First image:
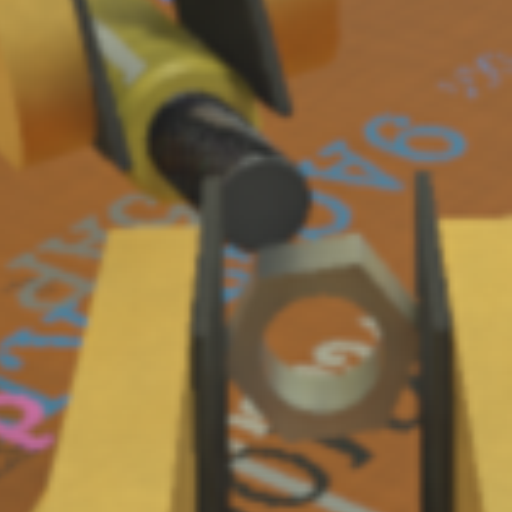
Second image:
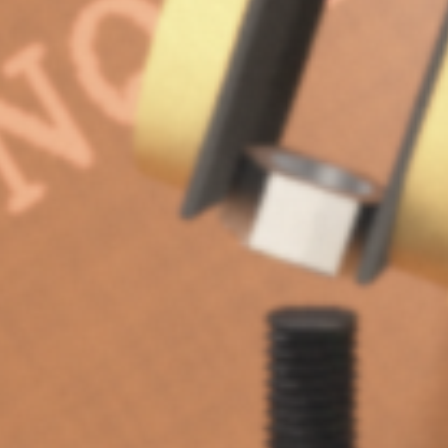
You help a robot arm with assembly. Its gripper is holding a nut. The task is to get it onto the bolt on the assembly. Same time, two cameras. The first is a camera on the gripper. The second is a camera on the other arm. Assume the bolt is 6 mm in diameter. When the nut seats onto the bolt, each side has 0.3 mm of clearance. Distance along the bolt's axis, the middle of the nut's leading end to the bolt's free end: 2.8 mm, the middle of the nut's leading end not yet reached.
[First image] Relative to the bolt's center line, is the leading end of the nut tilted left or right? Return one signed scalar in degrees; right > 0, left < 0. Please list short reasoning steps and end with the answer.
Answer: Leading end at (321, 320)
10 mm back along its center line: (323, 388)
If it were straight, that would be at (382, 382)
The difference has a component of 56.5 px left
At about 18.2 px/mm, that's 56.5 / 18.2 = 3.1 mm
Its tail end leans asin(3.1 / 10) = 18° that way, so its leading end points right
Answer: 18
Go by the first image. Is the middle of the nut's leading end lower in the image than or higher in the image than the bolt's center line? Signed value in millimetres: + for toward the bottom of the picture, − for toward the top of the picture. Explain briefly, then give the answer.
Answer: Leading end at (321, 320), bolt at (263, 206)
Gap along the axis ≈ 2.8 mm
Pushed straight on, it lands at (305, 304)
Its miss has a component of 102.5 px toward the bottom of the picture
Scale that way ≈ 17.02 px/mm
Offset = 102.5 / 17.02 = 6.0 mm
Answer: 6.0
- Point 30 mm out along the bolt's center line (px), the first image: (459, 394)
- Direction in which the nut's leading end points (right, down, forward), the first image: [0.00, -0.23, 0.97]
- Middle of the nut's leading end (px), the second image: (297, 249)
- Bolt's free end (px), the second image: (311, 313)
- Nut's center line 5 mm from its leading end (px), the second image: (321, 175)
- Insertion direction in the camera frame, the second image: [0.00, 0.99, 0.17]
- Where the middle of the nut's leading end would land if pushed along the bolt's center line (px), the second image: (297, 293)
